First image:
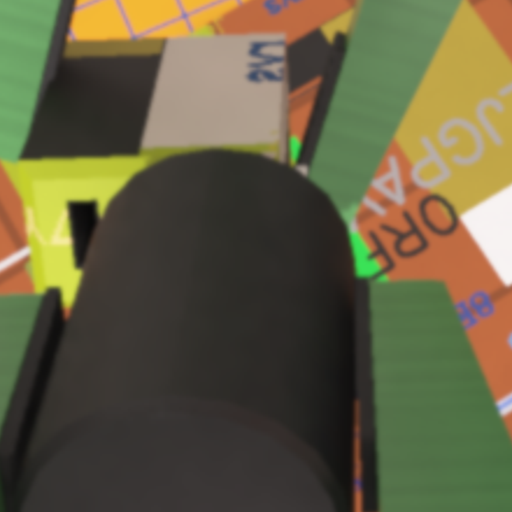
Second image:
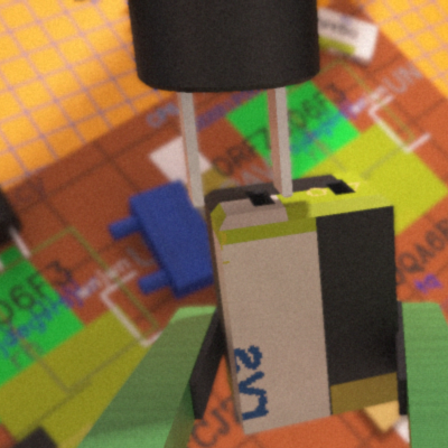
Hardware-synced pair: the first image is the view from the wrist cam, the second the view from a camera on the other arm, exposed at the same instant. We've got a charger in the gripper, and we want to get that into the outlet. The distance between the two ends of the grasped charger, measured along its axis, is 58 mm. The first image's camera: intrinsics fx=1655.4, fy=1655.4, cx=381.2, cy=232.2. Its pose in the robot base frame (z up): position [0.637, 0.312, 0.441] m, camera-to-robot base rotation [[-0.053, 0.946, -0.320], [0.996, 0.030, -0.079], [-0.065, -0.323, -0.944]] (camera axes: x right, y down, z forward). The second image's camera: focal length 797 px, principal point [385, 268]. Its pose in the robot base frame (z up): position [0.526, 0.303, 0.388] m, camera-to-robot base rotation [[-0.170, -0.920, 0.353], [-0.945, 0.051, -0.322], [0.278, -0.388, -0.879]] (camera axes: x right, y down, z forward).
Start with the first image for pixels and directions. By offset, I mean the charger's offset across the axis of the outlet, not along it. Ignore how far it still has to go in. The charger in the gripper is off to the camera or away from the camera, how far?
To the camera, 7.0 mm.
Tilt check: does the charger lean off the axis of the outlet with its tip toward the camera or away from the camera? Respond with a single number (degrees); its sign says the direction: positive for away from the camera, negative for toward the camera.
-1
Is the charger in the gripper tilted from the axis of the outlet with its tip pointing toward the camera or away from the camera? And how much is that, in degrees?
toward, 1°
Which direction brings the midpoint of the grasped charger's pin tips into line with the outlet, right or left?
left
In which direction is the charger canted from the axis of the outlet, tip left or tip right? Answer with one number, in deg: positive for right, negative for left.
1
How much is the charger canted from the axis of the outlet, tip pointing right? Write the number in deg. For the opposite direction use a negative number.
1
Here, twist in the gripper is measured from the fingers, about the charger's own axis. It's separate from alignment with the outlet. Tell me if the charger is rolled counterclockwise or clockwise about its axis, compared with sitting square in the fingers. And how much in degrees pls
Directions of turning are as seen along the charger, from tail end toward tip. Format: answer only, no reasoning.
0°
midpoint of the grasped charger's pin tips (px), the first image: [238, 194]
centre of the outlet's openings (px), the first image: [147, 232]
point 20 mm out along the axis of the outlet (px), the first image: [126, 330]
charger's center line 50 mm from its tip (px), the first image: [193, 494]
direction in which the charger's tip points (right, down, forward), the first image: [-0.01, -0.47, 0.88]
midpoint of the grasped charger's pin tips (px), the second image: [240, 197]
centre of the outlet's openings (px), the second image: [299, 192]
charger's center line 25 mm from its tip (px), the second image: [224, 18]
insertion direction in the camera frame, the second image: [0.04, 0.92, 0.39]
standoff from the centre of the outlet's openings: 2.0 mm
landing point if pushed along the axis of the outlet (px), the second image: [242, 210]
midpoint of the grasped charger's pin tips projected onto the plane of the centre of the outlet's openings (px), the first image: [239, 186]
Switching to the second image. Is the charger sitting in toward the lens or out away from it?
in
